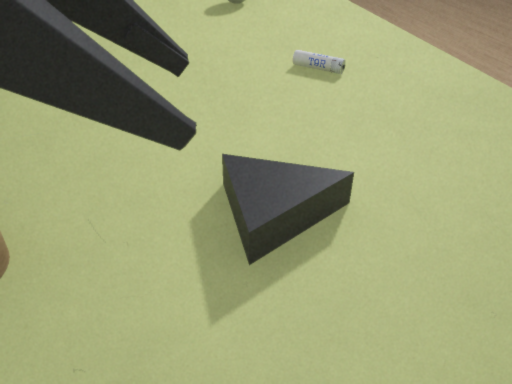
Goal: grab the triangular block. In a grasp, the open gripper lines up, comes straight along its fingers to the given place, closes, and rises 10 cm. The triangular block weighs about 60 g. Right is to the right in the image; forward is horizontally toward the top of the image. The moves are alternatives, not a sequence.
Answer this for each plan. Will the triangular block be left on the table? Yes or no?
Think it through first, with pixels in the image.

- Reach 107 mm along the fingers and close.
Open fingertips: (330, 171) and (364, 239)
Their height above the table: 22 mm
Way in: a finger hits the triangular block at (316, 170).
Answer: Yes

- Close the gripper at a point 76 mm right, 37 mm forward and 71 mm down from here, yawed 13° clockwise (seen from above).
Open fingertips: (333, 213) and (328, 153)
Their height above the table: 20 mm
Way in: clear.
The fingers overlap it by 12 mm from their tips.
They meet a corner or a slope.
That's too steep for friction to hold.
Answer: Yes
